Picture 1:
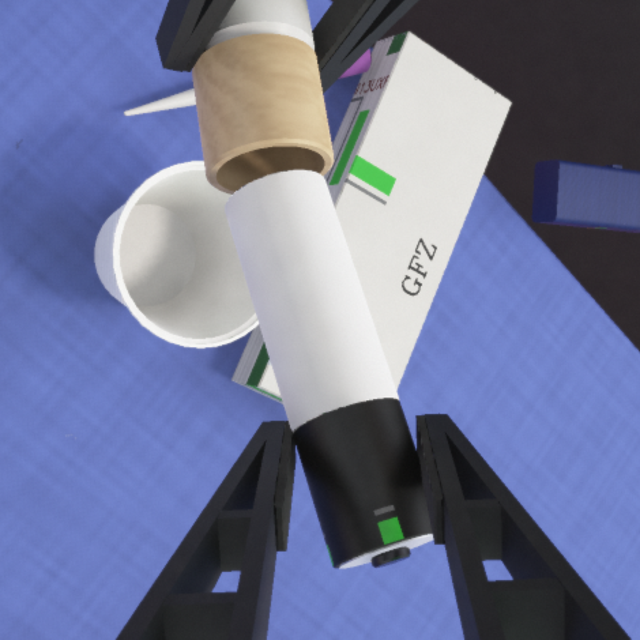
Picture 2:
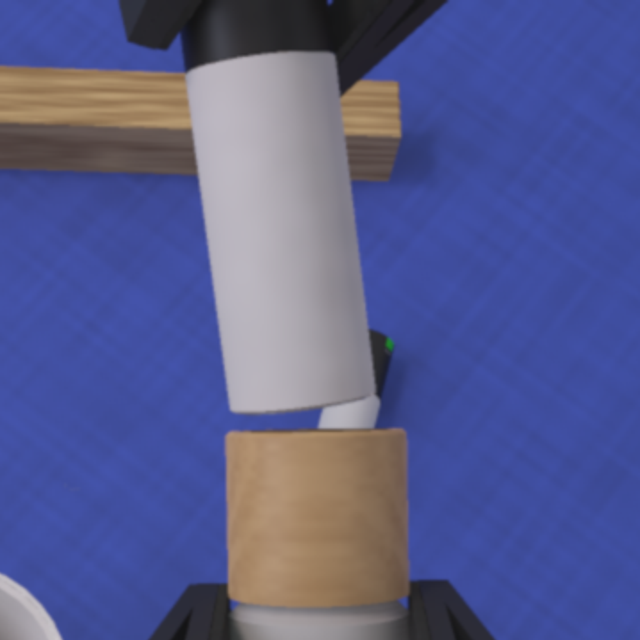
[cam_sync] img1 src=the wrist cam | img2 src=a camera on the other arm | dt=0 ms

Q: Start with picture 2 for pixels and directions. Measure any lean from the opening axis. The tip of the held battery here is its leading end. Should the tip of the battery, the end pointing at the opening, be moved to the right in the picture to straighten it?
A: No
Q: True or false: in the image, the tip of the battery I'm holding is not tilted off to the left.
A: True
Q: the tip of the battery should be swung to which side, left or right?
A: left
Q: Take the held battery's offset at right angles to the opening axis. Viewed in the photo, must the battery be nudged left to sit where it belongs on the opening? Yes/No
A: No
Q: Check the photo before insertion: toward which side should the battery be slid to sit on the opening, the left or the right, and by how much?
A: The right, 1.2 mm
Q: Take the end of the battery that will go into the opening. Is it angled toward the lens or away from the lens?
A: Away from the lens
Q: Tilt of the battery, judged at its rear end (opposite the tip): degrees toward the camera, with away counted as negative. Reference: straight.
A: 5°
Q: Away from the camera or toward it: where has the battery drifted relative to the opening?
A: Away from it
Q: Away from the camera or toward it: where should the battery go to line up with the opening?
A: Toward it
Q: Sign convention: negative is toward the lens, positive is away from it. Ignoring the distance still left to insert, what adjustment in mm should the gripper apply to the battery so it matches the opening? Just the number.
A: -1.7
